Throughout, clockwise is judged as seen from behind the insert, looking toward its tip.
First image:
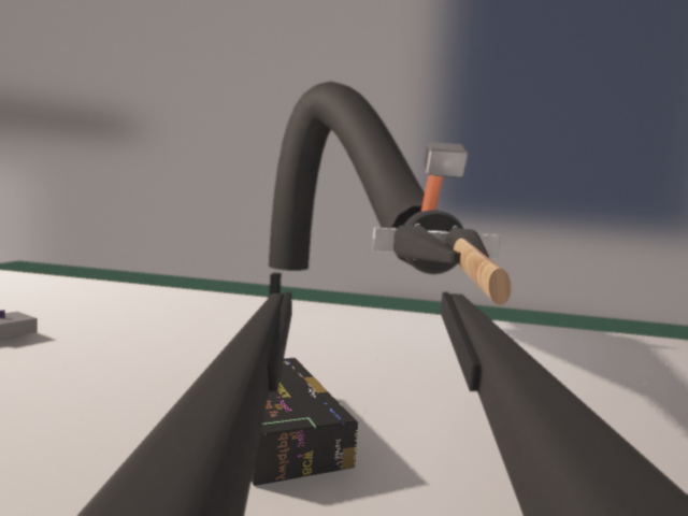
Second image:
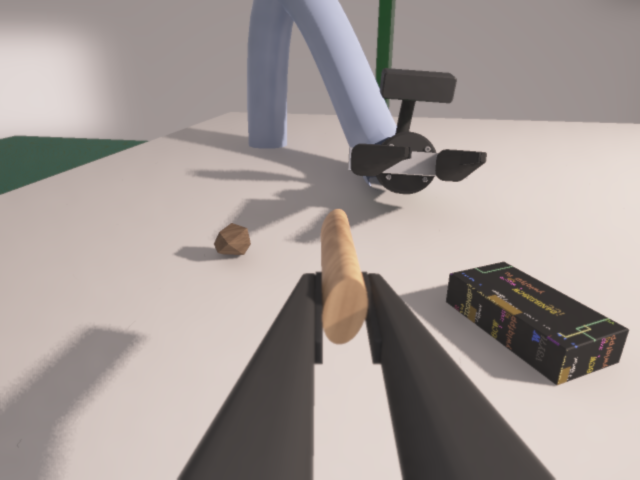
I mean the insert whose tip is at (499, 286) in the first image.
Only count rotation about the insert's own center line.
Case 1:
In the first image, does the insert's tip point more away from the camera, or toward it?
Toward

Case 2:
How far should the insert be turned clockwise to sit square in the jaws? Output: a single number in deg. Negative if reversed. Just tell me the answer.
-12
